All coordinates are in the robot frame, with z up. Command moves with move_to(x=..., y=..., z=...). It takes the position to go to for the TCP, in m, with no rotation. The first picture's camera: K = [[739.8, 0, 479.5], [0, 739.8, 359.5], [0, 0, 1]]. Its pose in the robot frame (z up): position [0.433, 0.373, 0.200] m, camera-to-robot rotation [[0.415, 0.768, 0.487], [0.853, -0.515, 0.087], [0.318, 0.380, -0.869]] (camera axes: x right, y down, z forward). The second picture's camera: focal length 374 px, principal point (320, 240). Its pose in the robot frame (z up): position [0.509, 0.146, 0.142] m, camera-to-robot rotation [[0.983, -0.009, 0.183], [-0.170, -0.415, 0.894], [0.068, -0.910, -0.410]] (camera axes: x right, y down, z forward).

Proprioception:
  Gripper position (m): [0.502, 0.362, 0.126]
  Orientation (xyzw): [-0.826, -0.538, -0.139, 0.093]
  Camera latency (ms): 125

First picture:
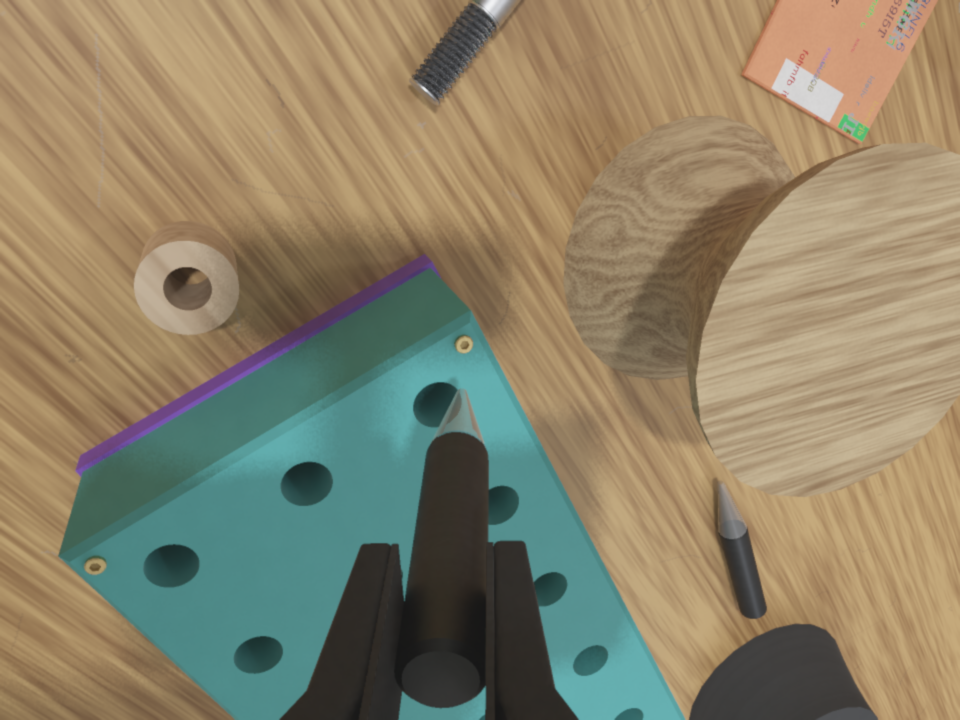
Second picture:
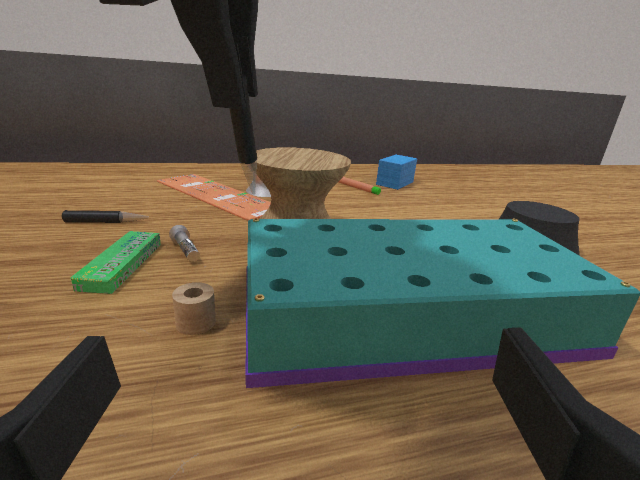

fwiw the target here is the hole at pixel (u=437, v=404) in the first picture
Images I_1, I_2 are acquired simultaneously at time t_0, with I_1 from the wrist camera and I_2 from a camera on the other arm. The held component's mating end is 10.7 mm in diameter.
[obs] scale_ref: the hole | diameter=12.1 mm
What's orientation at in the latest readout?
[-0.826, -0.538, -0.139, 0.093]

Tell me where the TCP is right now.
[0.502, 0.362, 0.126]

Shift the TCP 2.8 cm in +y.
move_to(x=0.502, y=0.390, z=0.126)

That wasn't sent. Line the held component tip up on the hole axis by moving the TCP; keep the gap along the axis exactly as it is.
move_to(x=0.514, y=0.357, z=0.126)
